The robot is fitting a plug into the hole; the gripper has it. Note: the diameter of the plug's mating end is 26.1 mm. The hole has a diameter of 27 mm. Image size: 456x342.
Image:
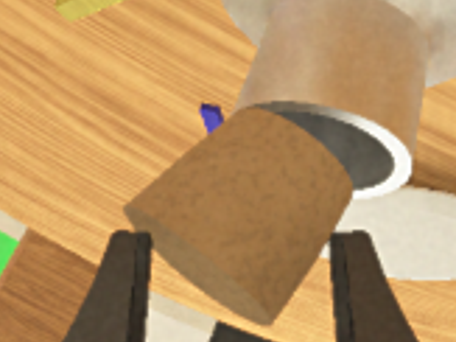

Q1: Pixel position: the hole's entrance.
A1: (316, 155)
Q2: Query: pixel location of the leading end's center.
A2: (291, 159)
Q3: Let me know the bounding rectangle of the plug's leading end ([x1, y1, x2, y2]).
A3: [233, 107, 353, 205]
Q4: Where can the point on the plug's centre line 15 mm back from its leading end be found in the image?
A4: (231, 228)
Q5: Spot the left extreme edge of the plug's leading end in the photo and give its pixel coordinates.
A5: (233, 119)
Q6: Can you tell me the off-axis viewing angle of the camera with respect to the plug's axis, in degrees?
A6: 67
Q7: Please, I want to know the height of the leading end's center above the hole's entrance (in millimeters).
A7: 5.1
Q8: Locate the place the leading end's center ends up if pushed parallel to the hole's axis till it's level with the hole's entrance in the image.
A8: (299, 133)
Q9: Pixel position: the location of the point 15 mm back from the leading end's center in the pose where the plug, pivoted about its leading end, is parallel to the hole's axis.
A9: (263, 242)
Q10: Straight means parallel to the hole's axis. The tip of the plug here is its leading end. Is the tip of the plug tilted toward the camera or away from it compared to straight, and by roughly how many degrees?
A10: Toward the camera, 3°
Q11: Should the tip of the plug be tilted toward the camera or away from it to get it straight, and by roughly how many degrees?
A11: Away from the camera, 3°
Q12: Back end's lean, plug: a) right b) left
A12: b
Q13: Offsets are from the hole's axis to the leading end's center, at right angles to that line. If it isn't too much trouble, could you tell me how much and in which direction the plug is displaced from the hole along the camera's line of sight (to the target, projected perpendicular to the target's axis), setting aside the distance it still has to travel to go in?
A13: 6.0 mm toward the camera
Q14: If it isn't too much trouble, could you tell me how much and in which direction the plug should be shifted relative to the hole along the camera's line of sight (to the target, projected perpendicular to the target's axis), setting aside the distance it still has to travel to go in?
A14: 6.0 mm away from the camera
